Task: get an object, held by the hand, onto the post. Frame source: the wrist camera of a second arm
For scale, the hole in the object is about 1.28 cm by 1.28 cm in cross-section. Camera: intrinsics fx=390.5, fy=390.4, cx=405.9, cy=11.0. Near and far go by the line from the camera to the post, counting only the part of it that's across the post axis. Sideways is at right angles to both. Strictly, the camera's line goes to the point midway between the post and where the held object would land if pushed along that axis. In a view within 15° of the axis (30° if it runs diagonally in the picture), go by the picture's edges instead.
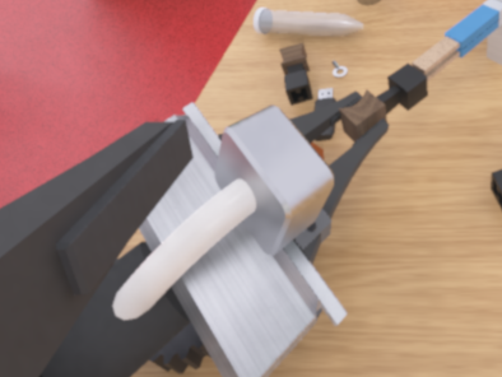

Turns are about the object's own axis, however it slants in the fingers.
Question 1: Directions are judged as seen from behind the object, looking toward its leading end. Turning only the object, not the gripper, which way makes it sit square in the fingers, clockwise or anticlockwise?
clockwise

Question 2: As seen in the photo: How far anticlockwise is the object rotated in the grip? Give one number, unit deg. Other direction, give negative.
+18.0

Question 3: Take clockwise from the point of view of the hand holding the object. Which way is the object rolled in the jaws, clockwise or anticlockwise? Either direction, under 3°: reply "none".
anticlockwise
